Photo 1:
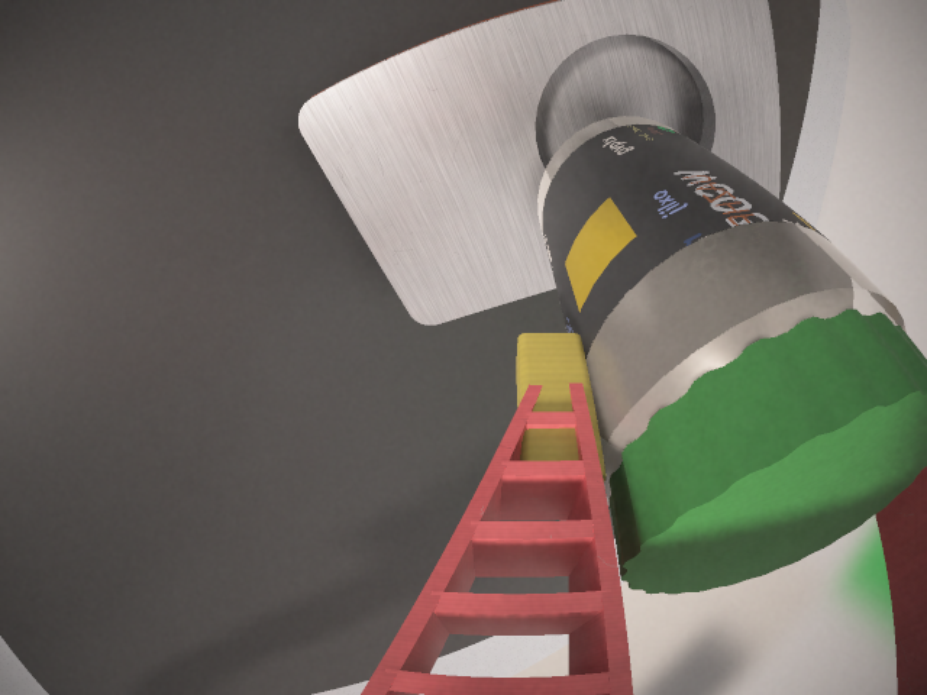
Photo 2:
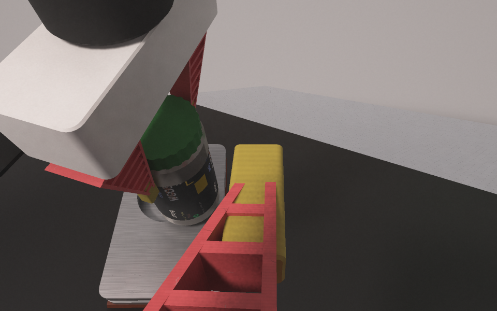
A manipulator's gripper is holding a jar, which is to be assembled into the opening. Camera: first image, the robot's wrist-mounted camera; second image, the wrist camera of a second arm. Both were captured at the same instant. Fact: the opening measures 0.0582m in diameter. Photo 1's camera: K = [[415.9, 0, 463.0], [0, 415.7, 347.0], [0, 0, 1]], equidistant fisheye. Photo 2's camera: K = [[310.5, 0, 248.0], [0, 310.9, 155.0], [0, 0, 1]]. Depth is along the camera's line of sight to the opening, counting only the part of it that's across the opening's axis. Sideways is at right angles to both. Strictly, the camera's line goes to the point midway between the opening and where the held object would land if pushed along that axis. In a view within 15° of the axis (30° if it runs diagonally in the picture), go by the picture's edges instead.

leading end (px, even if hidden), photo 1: (624, 202)
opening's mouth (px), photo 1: (632, 130)
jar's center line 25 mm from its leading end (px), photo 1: (652, 240)
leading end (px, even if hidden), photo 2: (189, 197)
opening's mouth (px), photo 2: (170, 192)
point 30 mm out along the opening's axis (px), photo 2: (164, 174)
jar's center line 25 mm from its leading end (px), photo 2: (183, 183)
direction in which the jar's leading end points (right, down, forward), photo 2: [0.03, 0.55, 0.83]
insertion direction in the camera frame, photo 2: [-0.03, 0.59, 0.81]
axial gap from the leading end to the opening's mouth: 0.0071 m
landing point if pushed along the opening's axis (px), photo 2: (190, 200)
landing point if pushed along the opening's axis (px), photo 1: (617, 192)
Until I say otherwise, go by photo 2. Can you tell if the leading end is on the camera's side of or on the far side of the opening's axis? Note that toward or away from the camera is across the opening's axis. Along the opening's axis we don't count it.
camera's side
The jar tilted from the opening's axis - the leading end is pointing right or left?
right
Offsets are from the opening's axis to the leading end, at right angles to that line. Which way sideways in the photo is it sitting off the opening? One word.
right
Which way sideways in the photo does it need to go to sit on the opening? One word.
left
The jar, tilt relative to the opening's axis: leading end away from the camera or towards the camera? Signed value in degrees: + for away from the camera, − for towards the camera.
1
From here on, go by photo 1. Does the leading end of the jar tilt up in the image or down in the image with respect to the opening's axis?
down
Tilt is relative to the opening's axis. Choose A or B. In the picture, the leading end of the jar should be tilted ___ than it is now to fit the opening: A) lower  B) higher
B
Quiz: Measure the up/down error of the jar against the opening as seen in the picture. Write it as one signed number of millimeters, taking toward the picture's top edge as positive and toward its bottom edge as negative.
-20.7 mm
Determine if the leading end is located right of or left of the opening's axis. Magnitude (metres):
0.0012 m left
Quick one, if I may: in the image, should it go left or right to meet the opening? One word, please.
right
